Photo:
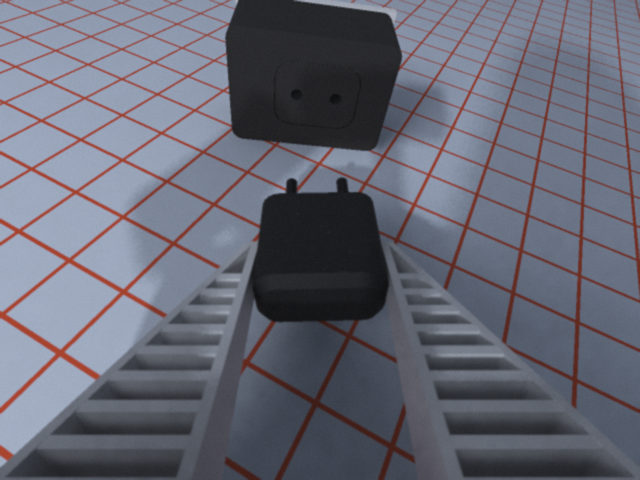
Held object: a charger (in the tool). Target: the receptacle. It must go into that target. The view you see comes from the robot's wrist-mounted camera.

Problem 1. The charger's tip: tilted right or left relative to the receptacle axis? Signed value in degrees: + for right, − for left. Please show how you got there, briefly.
Tip at x=316, y=181
50 mm back along its center line: x=320, y=287
If it were straight, that would be at x=315, y=295
The difference has a component of 4.8 px right
At about 3.42 px/mm, that's 4.8 / 3.42 = 1.4 mm
Its tail end leans asin(1.4 / 50) = 2° that way, so its tip points left
So: -2
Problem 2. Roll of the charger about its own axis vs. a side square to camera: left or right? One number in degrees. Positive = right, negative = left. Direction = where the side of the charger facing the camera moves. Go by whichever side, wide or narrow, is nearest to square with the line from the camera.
1
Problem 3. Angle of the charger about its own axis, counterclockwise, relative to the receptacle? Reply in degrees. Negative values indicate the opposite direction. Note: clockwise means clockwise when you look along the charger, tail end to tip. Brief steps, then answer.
Across its tip, its midline runs from x=286, y=182 to x=347, y=180
Matched to the receptacle, that would run from x=286, y=179 to x=346, y=183
So it's rolled about 7° counterclockwise
So: 7
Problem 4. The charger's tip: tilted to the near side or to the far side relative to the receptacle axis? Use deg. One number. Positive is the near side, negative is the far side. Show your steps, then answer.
If it were straight, the charger would be seen about 42° from end-on
It's seen about 37° from end-on
Its tail end leans 42 - 37 = 5° to the near side, so its tip points to the far side
So: -5
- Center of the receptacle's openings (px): x=316, y=97
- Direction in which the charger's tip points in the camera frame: [-0.03, -0.72, 0.69]
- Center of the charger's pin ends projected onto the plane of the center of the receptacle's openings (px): x=317, y=95
